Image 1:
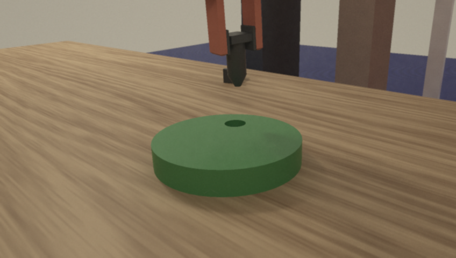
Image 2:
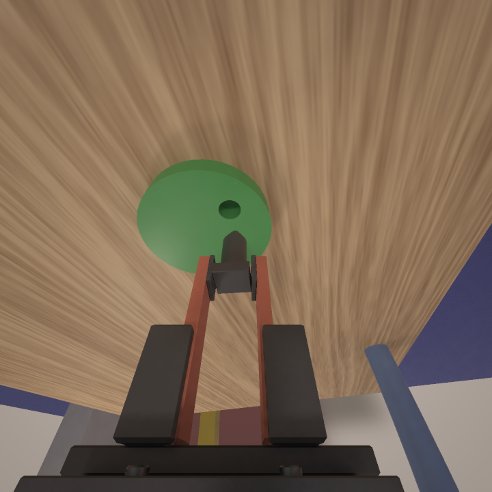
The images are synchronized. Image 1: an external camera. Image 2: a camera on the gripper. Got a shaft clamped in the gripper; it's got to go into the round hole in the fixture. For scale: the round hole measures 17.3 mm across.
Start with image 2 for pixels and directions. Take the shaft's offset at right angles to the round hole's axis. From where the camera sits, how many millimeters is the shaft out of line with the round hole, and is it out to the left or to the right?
4.2 mm, to the right
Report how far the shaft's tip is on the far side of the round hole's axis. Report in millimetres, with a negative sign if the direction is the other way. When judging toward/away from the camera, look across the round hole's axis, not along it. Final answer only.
-1.4
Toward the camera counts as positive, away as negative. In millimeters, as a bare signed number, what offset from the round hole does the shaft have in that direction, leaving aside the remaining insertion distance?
1.4
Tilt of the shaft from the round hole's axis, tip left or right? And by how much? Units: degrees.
right, 2 degrees
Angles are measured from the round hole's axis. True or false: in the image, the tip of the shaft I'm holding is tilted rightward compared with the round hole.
True
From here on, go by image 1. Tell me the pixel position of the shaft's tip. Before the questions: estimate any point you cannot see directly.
(237, 86)
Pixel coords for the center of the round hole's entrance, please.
(235, 123)
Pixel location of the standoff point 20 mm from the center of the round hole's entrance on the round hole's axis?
(234, 99)
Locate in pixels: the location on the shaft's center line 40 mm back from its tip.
(234, 34)
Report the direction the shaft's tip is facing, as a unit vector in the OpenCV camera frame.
[0.07, 0.93, 0.36]
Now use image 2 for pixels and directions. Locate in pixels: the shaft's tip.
(235, 233)
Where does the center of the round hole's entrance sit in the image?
(229, 210)
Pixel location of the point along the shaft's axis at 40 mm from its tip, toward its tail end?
(232, 282)
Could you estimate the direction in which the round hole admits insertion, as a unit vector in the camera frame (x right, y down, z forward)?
[-0.04, -0.68, 0.73]
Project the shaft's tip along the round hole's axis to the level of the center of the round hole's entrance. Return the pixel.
(235, 208)
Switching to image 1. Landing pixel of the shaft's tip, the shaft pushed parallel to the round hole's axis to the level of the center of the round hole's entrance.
(238, 121)
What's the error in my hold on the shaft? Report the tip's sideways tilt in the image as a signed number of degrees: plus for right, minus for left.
2°
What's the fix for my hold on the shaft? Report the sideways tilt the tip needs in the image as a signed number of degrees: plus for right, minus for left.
-2°
